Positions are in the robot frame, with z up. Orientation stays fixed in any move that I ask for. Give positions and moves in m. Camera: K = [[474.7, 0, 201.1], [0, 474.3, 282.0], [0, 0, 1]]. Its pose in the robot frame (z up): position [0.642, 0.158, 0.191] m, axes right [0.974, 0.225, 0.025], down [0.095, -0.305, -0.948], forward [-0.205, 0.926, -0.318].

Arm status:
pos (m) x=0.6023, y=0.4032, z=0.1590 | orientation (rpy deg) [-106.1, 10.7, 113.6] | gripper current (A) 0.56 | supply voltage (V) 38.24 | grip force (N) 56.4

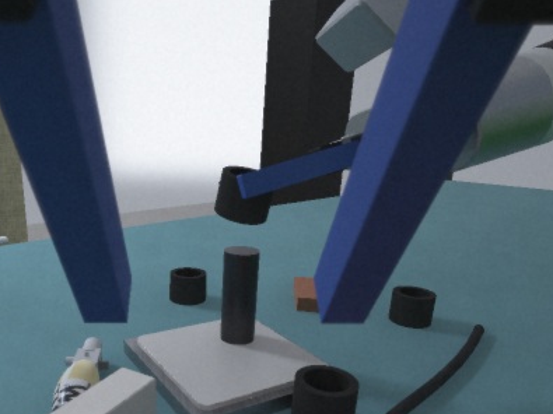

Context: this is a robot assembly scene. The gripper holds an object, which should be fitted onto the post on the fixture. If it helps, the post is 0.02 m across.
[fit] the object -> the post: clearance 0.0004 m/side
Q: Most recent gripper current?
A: 0.56 A
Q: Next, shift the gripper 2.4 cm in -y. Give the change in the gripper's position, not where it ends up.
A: x=0.0000, y=-0.0240, z=0.0000
